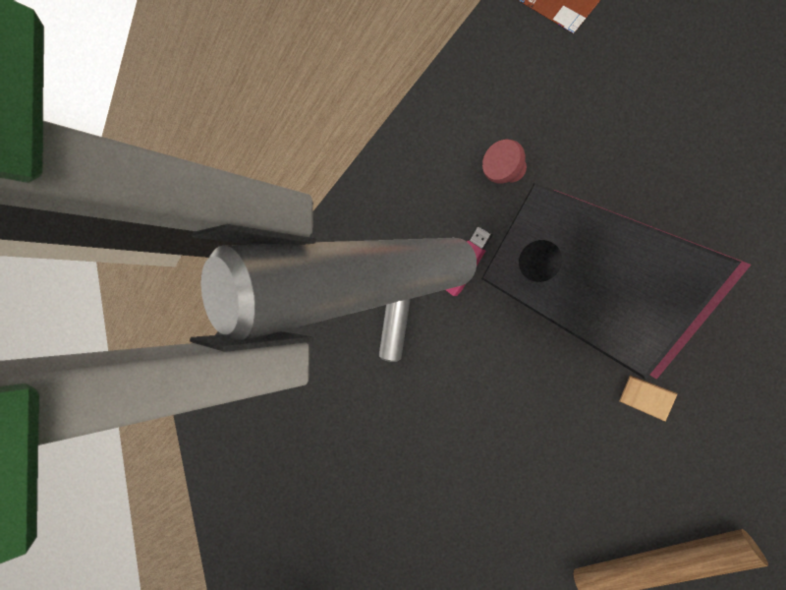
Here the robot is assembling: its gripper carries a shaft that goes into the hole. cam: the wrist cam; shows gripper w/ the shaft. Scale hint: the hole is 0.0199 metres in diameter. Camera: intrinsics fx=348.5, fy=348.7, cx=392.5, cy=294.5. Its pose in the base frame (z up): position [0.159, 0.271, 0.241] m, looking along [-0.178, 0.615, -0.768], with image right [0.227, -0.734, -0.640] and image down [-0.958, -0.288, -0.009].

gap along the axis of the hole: 45.3 mm
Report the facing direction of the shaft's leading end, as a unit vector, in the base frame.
[0.14, 0.05, -0.99]
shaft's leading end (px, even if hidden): (456, 262)
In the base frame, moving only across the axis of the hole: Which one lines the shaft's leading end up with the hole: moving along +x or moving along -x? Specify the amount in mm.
+x, 8.3 mm
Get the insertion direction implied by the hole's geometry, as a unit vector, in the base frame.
[0.00, 0.00, -1.00]
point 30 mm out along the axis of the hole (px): (516, 254)
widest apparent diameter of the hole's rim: 45 px
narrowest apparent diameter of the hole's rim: 41 px
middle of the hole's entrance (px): (539, 261)
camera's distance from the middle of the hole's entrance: 17.9 cm
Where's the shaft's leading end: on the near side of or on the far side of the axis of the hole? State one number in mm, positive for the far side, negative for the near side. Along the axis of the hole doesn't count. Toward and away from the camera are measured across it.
17.3
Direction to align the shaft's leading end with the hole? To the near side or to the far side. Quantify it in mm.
near side, 17.3 mm
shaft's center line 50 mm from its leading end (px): (373, 273)
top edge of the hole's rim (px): (545, 240)
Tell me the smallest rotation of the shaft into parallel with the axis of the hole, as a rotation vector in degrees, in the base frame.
[-3, 8, 0]
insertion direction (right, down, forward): [0.64, 0.01, 0.77]
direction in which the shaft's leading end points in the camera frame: [0.63, -0.14, 0.76]
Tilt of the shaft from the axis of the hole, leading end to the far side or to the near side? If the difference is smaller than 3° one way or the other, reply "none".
none
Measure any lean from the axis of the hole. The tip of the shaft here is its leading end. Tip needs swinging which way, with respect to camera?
Toward the camera.
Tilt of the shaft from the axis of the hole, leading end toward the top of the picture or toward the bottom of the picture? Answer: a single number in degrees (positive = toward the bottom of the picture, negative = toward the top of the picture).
-8
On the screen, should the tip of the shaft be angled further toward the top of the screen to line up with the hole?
No
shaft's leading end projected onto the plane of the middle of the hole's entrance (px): (501, 269)
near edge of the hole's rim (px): (561, 265)
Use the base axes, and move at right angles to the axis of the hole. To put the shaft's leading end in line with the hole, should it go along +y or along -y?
-y
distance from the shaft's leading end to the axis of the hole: 18.9 mm
